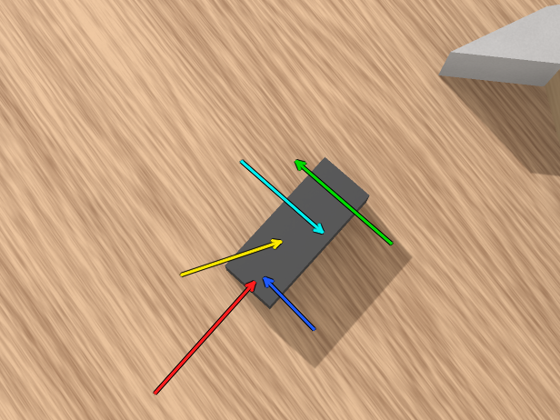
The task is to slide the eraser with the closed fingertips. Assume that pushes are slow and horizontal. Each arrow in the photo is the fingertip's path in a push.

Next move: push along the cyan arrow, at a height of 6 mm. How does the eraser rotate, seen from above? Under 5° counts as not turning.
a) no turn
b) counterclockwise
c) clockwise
c
